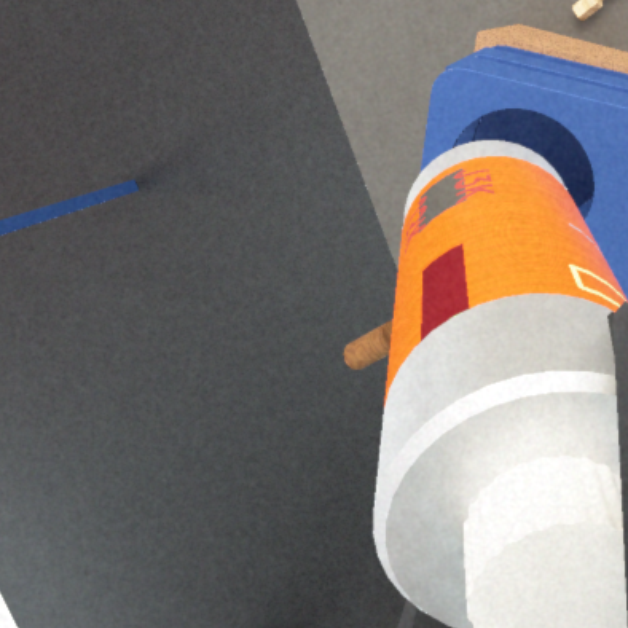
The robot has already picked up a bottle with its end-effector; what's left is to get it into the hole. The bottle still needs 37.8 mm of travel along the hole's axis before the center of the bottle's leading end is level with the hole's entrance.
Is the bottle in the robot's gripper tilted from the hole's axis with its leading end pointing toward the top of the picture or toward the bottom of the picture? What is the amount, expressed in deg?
0°
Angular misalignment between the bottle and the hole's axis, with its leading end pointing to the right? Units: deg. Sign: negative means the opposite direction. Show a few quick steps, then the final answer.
Leading end at [488, 217]
50 mm back along its center line: [503, 292]
If it were straight, that would be at [434, 289]
The difference has a component of 64.9 px to the right
At about 3.54 px/mm, that's 64.9 / 3.54 = 18.3 mm
Its back end leans asin(18.3 / 50) = 21° that way, so its leading end points to the left
Answer: -21
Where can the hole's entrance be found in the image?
[518, 182]
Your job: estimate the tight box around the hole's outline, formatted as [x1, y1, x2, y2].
[447, 108, 594, 250]
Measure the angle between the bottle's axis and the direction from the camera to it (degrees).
24
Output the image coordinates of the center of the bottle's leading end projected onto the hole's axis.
[491, 219]
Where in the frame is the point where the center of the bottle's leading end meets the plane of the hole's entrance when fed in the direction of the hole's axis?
[515, 180]
